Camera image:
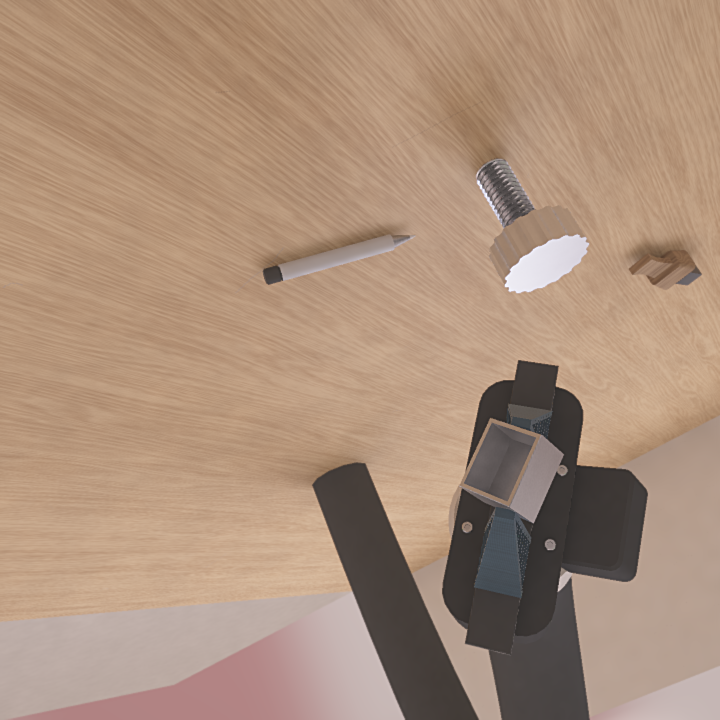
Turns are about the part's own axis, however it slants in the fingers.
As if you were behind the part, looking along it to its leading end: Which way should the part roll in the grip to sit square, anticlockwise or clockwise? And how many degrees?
clockwise, 16°
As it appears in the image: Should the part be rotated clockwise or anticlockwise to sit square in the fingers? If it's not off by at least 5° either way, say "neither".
anticlockwise
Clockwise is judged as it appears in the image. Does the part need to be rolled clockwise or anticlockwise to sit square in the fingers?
anticlockwise
